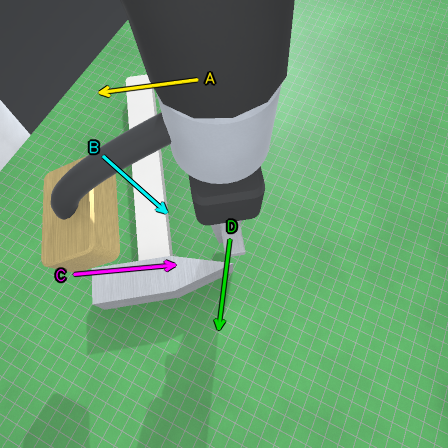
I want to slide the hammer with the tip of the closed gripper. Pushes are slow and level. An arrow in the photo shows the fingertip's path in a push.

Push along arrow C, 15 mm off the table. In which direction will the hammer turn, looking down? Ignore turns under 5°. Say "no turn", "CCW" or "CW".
no turn

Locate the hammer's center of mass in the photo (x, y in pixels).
(152, 266)
